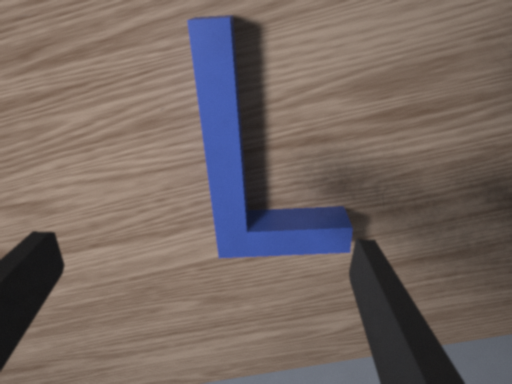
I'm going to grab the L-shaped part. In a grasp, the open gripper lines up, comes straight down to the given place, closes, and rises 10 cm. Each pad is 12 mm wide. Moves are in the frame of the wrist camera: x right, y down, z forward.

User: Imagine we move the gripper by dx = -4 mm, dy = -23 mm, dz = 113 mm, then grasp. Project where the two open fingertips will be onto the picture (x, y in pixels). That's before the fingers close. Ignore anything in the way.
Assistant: (165, 175) and (290, 178)

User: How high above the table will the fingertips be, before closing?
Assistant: 9 mm

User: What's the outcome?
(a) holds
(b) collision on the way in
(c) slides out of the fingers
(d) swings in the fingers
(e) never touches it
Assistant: a
